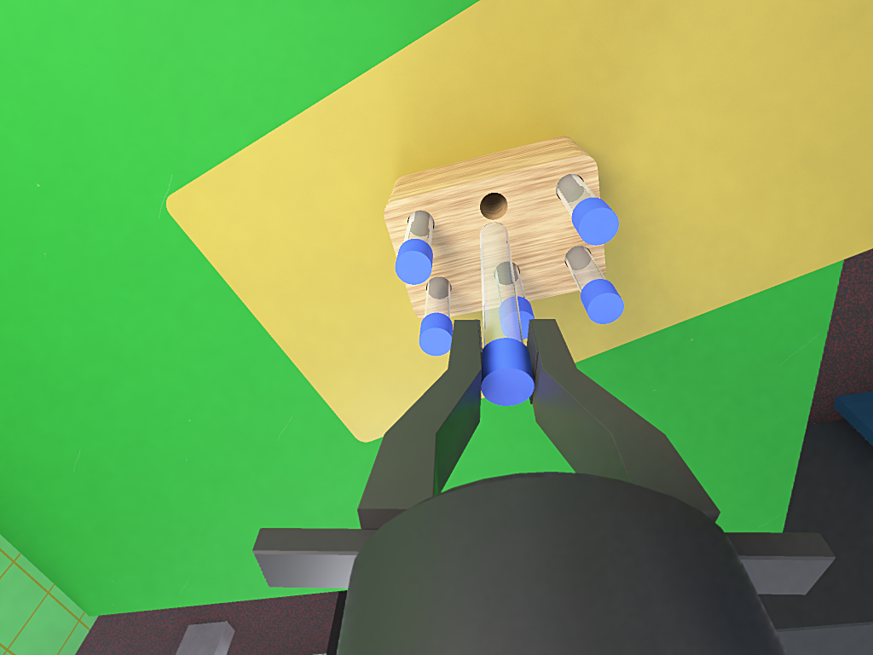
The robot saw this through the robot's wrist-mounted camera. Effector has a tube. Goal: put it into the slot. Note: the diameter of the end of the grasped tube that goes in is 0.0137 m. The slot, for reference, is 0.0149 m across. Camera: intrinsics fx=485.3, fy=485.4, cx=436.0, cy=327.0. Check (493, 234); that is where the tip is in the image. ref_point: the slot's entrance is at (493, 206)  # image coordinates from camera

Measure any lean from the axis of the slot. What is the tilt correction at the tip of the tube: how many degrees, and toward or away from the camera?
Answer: 5° away from the camera
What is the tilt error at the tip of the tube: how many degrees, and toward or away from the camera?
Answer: 5° toward the camera
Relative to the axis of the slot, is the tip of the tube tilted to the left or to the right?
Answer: Right
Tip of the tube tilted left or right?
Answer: Right
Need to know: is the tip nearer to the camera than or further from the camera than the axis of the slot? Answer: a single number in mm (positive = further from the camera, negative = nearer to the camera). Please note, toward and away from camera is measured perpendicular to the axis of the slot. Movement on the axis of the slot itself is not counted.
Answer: 3.3
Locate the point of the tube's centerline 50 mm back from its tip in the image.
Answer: (498, 291)
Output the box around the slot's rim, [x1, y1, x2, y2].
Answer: [479, 192, 507, 219]
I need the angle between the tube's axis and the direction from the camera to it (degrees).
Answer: 27°
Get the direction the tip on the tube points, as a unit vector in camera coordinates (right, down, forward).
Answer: [0.05, -0.61, 0.79]
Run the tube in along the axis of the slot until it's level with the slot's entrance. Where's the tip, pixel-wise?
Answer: (489, 213)
